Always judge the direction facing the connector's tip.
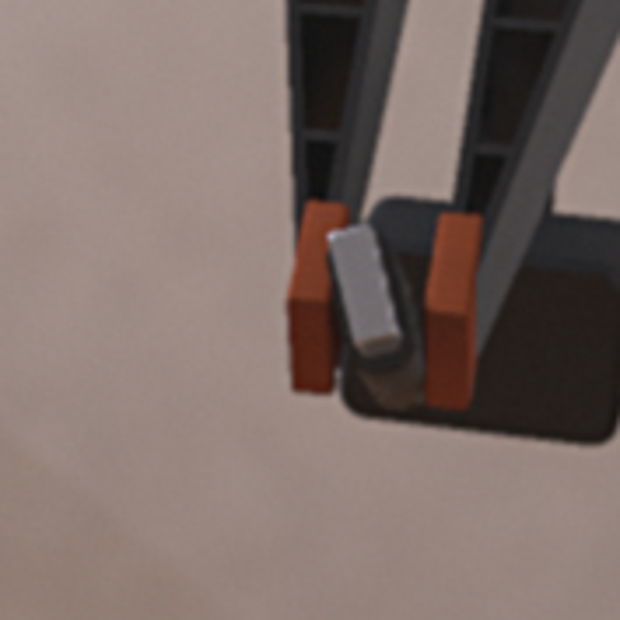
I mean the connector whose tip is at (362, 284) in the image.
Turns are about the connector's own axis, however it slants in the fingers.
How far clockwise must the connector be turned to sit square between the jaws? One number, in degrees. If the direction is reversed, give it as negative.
20
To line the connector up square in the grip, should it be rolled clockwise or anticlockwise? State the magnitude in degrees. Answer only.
20° clockwise
